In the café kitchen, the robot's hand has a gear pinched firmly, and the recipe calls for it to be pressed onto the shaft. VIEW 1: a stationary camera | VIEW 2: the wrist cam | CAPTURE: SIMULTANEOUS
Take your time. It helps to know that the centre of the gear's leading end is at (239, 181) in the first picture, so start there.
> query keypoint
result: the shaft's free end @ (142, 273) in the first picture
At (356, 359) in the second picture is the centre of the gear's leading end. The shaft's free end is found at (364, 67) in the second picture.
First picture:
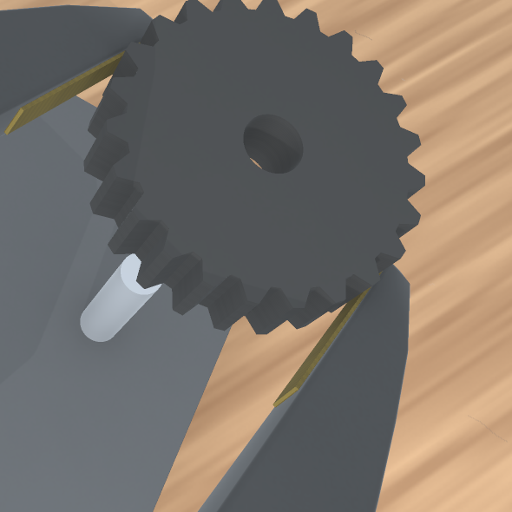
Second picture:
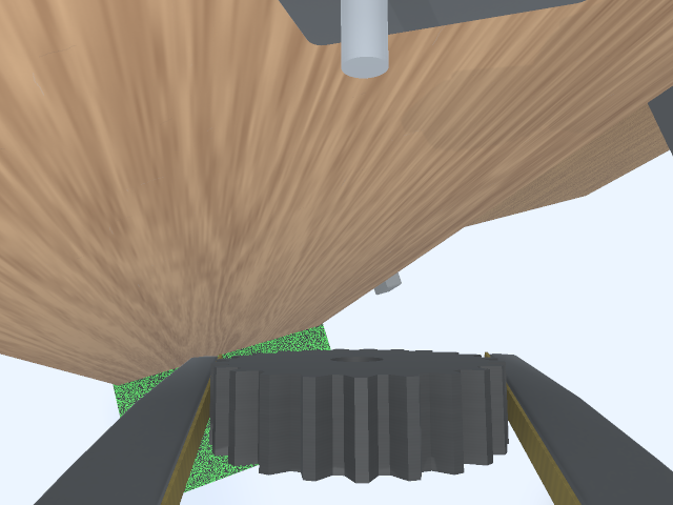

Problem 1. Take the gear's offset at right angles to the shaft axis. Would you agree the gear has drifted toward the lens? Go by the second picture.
Yes
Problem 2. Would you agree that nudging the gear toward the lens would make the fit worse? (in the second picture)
Yes
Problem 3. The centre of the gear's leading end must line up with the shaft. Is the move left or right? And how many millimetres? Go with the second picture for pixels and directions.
Right, 2.2 mm
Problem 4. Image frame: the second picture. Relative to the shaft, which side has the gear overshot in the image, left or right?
Left
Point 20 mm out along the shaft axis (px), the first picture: (171, 239)
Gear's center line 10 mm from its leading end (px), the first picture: (264, 154)
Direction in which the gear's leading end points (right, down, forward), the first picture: [-0.31, 0.29, 0.91]
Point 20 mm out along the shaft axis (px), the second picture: (366, 163)
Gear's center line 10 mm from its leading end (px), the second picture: (357, 415)
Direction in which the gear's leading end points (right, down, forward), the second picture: [-0.01, -0.99, 0.11]
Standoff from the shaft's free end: 58.1 mm
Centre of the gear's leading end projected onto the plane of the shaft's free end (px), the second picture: (353, 57)
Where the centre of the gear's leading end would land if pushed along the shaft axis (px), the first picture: (137, 294)
